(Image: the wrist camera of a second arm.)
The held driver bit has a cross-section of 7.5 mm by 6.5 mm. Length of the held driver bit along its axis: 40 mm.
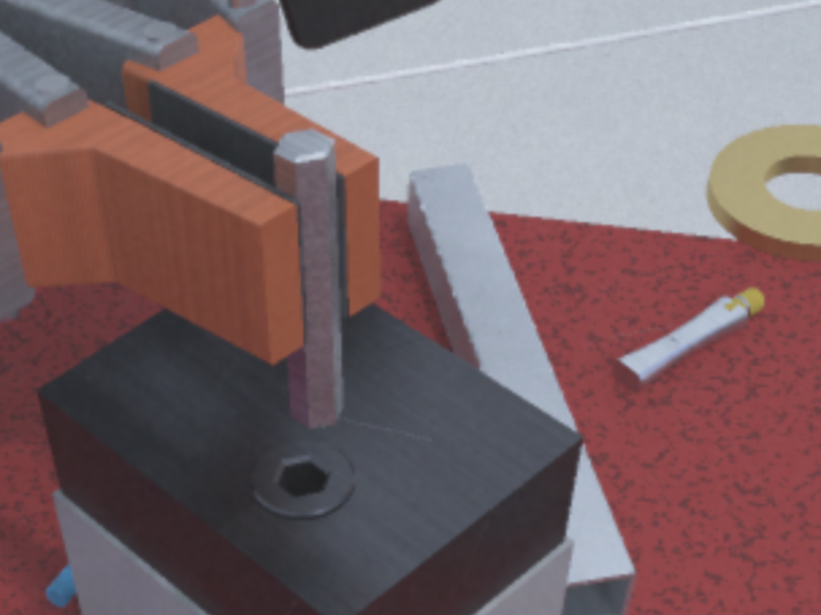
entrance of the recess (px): (302, 475)
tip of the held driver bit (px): (317, 414)
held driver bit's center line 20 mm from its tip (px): (311, 289)
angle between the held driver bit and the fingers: 90.0°
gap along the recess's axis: 14.7 mm
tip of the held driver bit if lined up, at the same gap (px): (299, 401)
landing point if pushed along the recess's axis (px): (319, 488)
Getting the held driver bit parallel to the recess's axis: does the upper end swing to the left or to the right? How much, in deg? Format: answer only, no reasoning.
0.9° right
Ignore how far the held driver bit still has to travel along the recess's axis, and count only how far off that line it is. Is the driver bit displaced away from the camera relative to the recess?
No
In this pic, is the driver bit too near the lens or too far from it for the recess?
Too near
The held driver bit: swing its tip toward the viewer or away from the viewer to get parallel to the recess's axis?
away
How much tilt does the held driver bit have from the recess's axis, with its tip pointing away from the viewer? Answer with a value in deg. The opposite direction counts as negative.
-4.6
